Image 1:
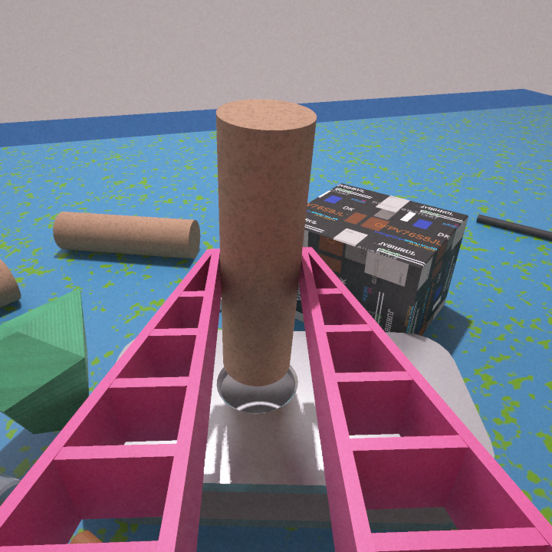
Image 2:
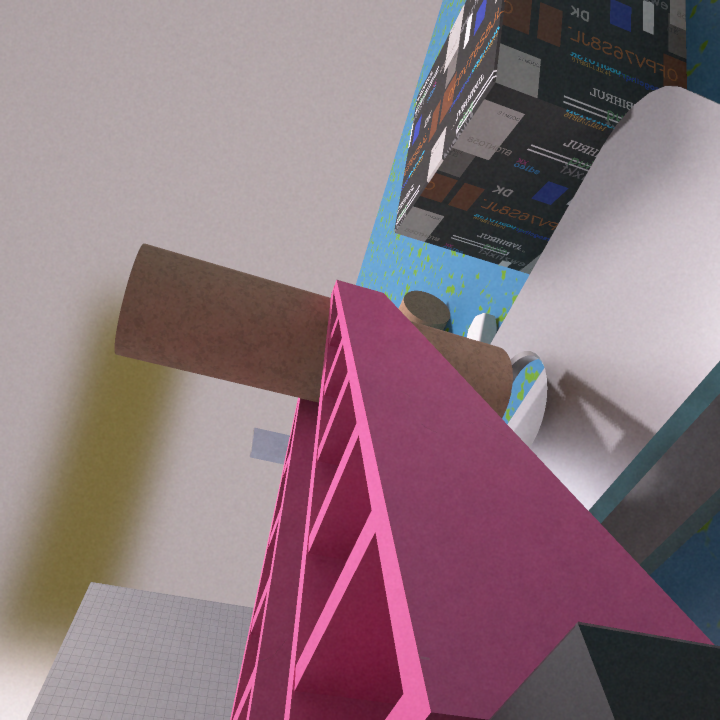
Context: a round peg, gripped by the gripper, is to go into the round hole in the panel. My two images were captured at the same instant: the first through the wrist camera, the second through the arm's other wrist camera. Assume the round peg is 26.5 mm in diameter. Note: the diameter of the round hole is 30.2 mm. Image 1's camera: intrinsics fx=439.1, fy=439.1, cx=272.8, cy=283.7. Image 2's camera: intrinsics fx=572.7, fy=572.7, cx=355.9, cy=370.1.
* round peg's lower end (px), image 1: (256, 359)
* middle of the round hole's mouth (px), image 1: (257, 380)
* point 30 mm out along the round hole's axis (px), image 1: (255, 322)
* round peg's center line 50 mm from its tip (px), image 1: (261, 254)
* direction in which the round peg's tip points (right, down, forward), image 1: [-0.05, 0.79, 0.61]
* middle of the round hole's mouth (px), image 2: (513, 407)
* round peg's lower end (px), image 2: (484, 392)
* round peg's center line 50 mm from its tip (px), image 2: (313, 347)
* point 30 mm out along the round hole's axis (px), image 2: (411, 381)
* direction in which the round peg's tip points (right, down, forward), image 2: [0.93, 0.24, 0.28]
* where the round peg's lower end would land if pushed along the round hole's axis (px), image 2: (509, 399)
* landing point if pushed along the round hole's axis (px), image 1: (257, 373)

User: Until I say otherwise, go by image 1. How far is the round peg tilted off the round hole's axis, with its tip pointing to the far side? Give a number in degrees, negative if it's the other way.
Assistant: 4

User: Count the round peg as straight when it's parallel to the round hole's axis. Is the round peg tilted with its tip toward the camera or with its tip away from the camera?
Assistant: It's tilted 4° with its tip away from the camera.

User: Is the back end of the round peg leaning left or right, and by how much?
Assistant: Right, 3°

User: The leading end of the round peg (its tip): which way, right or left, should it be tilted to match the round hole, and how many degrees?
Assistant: Right, 3°

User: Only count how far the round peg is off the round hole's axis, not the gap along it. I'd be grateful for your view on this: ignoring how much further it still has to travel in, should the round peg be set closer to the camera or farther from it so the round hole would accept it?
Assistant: closer

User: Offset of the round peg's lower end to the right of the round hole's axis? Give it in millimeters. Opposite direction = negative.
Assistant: 0.0

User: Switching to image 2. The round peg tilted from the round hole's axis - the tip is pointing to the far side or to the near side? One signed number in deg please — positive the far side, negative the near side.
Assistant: 5

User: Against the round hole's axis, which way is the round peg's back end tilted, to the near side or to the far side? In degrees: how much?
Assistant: near side, 5°
